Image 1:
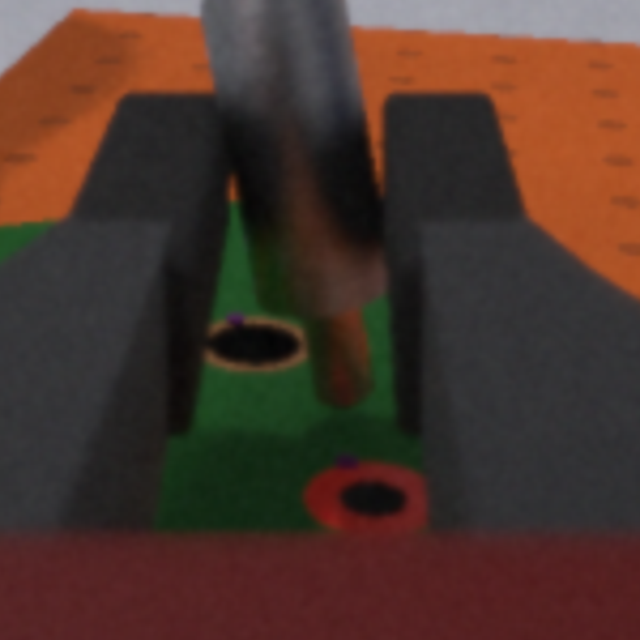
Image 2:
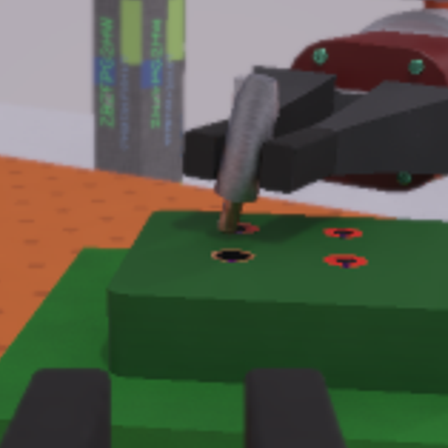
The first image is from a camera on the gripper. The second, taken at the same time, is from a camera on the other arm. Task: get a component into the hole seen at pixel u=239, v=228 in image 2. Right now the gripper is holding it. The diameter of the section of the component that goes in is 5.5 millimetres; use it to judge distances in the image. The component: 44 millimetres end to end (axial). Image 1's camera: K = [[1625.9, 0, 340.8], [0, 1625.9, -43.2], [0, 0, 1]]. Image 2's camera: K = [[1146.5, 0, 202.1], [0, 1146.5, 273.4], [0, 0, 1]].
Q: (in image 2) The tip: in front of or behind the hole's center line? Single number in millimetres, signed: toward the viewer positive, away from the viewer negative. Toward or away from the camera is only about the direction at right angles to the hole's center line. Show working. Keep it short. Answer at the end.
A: Image 2: tip at [226, 232], hole at [239, 228]
Image 1: tip at [346, 398], hole at [373, 499]
Let g be the gap along the axis, d the offset away from image 2's camera, and s the offset to the right in image 2
s ≈ -3.7 mm
In image 2 it looks -1.1 mm out along the axis: 0.97 g + 0.25 d = -1.1
In image 1 it looks 8.4 mm out along the axis: 0.86 g - 0.45 d - 0.24 s = 8.4
Solving: g = 2.1 mm, d = -12.6 mm
Answer: 12.6
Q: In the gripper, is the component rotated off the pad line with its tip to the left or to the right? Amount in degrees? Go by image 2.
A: left, 10°
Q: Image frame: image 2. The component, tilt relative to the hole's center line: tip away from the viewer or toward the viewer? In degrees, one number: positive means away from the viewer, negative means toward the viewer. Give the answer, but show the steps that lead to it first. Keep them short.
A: If it were straight, the component would be seen about 76° from end-on
It's seen about 71° from end-on
Its top leans 76 - 71 = 5° toward the viewer, so its tip points away from the viewer
Answer: 5
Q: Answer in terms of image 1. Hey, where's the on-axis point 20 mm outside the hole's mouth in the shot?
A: [383, 270]
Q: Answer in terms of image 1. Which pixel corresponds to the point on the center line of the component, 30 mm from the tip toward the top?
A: [287, 81]
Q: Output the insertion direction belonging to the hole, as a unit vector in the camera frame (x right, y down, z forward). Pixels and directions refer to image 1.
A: [-0.04, 0.98, 0.21]
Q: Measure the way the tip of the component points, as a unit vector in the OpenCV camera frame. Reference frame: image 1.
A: [0.17, 0.96, 0.22]
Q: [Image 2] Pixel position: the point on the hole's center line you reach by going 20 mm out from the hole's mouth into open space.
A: [241, 159]
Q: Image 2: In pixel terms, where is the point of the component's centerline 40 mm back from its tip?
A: [259, 92]
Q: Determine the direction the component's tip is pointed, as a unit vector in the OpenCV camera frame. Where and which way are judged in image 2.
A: [-0.21, 0.91, 0.36]
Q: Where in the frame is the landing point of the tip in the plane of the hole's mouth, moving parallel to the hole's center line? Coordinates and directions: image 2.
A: [226, 239]
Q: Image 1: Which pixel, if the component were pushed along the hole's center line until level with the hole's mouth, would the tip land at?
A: [345, 419]
